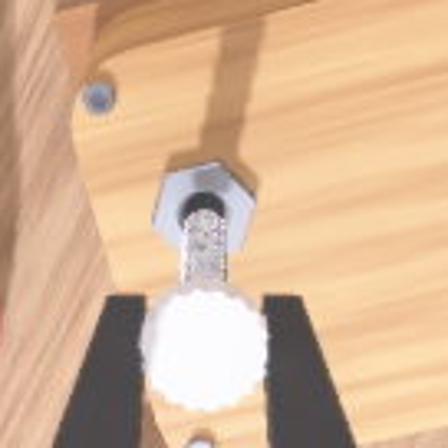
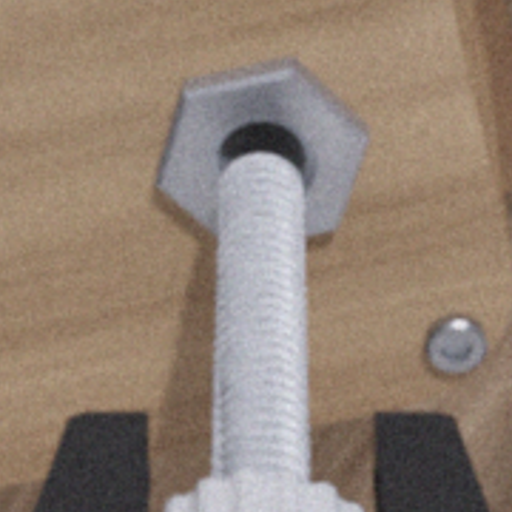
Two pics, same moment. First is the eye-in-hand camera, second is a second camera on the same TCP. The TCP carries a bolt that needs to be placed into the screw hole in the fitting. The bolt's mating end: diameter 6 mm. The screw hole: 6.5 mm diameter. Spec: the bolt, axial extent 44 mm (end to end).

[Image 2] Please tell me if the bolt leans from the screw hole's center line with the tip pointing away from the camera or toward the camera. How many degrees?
toward, 2°

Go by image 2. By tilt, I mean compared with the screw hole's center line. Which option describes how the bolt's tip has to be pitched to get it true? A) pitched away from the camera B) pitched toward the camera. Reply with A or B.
A

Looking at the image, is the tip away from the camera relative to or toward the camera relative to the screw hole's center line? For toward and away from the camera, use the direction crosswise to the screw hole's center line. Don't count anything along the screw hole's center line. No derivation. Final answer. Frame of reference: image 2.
toward

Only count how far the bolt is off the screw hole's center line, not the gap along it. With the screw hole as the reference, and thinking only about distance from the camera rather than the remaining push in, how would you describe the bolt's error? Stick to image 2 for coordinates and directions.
Closer to the camera than the target
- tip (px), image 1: (204, 228)
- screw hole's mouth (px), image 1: (204, 214)
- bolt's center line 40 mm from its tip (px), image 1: (204, 337)
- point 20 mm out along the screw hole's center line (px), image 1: (205, 265)
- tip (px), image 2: (261, 186)
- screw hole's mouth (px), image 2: (261, 165)
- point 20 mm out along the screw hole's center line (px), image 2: (258, 323)
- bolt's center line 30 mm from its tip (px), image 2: (260, 459)
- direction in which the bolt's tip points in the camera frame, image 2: [0.00, -0.62, 0.79]
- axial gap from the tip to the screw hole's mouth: 4.1 mm
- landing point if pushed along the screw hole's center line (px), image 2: (261, 156)
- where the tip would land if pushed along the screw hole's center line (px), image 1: (204, 219)
